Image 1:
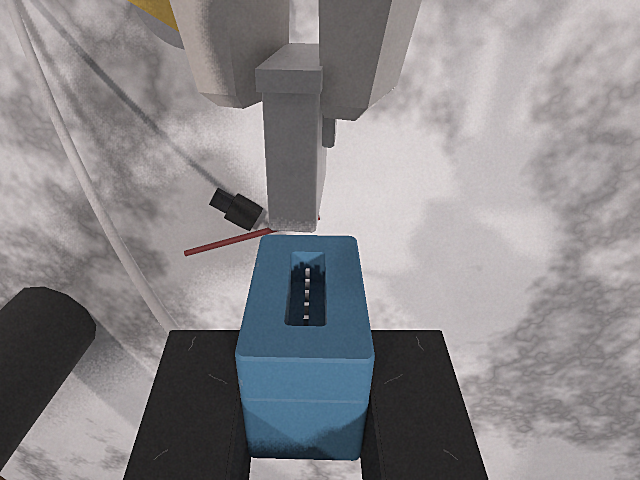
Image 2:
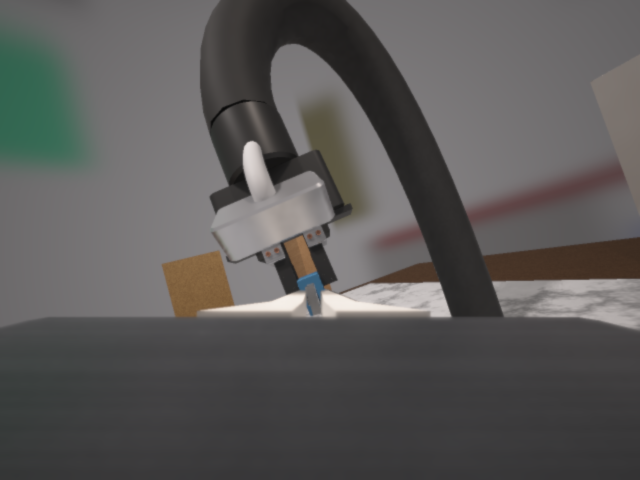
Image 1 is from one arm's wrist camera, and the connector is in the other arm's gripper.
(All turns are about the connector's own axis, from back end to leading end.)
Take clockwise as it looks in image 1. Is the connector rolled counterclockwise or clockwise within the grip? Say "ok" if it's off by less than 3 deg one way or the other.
Counterclockwise
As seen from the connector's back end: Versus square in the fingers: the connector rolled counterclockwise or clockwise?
Counterclockwise
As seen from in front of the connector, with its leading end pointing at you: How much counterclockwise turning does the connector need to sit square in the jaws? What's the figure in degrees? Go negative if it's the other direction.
17
